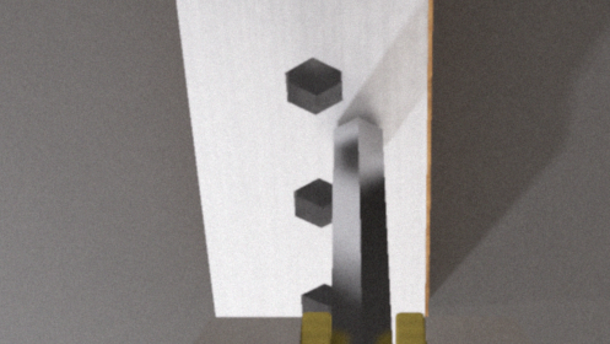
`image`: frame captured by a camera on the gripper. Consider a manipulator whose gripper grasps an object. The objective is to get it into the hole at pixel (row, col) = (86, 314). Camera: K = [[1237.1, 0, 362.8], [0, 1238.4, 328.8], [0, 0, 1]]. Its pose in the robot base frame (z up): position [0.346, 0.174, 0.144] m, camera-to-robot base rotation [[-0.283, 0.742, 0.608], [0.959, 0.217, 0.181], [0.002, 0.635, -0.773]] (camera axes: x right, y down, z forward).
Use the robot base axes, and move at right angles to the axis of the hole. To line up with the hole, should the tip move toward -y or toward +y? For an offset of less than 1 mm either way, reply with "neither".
-y

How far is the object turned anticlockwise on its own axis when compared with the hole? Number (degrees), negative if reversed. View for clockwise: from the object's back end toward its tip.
-1.3

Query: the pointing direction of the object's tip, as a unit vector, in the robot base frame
[0.00, -0.01, -1.00]

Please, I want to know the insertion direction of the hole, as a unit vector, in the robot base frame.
[0.00, 0.00, -1.00]

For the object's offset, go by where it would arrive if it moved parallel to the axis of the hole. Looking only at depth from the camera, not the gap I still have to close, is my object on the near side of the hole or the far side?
It's on the far side.

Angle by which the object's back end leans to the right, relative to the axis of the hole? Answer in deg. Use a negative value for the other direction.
0.6

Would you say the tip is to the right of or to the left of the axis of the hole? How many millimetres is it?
right, 4.6 mm

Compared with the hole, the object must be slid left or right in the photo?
Left
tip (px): (358, 140)
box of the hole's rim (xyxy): [285, 58, 342, 113]
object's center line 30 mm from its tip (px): (361, 323)
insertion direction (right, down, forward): [0.00, -0.63, 0.77]
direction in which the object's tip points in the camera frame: [-0.01, -0.63, 0.77]
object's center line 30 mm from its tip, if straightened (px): (357, 323)
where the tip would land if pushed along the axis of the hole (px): (358, 139)
